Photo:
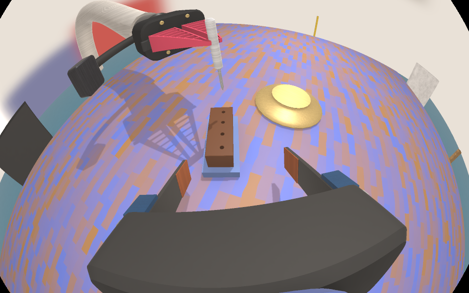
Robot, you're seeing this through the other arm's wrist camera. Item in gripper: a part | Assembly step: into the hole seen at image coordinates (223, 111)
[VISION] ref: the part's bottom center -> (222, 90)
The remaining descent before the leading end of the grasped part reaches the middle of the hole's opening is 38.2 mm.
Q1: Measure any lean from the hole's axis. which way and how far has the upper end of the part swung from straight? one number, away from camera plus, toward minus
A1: -3°
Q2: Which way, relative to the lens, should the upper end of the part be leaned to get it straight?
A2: Away from the lens
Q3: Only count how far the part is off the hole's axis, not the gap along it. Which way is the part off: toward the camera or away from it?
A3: Toward the camera, 7.0 mm.
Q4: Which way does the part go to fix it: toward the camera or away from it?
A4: Away from the camera, 7.0 mm.
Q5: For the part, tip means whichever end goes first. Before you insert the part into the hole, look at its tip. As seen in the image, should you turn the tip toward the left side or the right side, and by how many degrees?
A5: The left side, 5 degrees
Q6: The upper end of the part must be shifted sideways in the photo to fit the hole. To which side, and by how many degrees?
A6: Right, 5°
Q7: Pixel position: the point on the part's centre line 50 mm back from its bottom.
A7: (215, 49)
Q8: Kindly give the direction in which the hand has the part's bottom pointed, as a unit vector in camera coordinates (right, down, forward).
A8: [0.11, 0.54, 0.84]
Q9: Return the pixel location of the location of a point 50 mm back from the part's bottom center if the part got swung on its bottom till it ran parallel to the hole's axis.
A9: (219, 47)
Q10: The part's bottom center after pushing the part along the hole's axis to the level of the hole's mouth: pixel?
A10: (224, 115)
